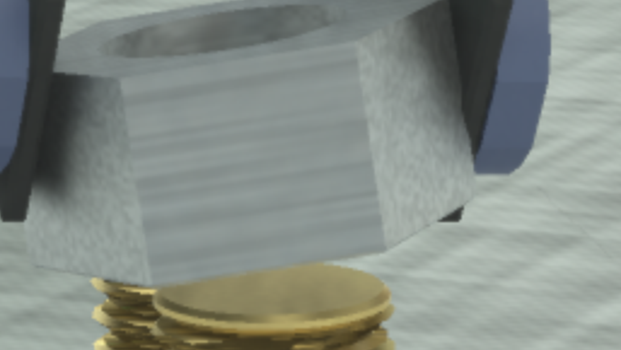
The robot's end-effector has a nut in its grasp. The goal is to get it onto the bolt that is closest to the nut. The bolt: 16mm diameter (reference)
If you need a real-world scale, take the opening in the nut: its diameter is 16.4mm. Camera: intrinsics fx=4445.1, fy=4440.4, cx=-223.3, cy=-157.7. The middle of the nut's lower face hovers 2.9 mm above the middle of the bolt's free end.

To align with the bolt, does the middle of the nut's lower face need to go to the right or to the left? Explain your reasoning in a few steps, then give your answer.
Lower end at [254, 233], bolt at [271, 287]
Gap along the axis ≈ 2.9 mm
Pushed straight on, it lands at [255, 276]
Its miss has a component of 16.1 px to the left
Scale that way ≈ 15.4 px/mm
Offset = 16.1 / 15.4 = 1.0 mm
=> Right

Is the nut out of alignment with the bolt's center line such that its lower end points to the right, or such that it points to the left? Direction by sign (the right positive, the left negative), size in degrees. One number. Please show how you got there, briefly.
Lower end at [254, 233]
10 mm back along its center line: [230, 84]
If it were straight, that would be at [250, 83]
The difference has a component of 19.2 px to the left
At about 15.39 px/mm, that's 19.2 / 15.39 = 1.2 mm
Its top leans asin(1.2 / 10) = 7° that way, so its lower end points to the right
=> 7

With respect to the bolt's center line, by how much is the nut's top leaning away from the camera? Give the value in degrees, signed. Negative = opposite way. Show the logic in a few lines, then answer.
If it were straight, the nut would be seen about 77° from end-on
It's seen about 79° from end-on
Its top leans 79 - 77 = 2° further from the camera, so its lower end points nearer to the camera
=> 2

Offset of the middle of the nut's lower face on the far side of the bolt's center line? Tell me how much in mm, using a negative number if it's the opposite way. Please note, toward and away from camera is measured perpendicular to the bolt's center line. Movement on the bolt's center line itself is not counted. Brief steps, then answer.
Lower end at [254, 233], bolt at [271, 287]
Gap along the axis ≈ 2.9 mm
Pushed straight on, it lands at [255, 276]
Its miss has a component of 11.4 px further from the camera
Scale that way ≈ 3.66 px/mm
Offset = 11.4 / 3.66 = 3.1 mm
=> 3.1

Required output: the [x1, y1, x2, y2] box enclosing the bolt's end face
[159, 261, 383, 314]

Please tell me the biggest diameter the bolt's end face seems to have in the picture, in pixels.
224

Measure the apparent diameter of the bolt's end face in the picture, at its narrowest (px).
53

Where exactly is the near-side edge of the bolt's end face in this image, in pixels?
[272, 314]

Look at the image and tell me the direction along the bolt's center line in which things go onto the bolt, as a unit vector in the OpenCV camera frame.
[0.04, 0.99, 0.14]

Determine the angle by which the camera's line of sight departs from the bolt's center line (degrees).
76

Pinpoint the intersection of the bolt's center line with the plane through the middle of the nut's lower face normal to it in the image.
[270, 244]

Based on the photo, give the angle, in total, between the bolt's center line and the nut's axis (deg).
7
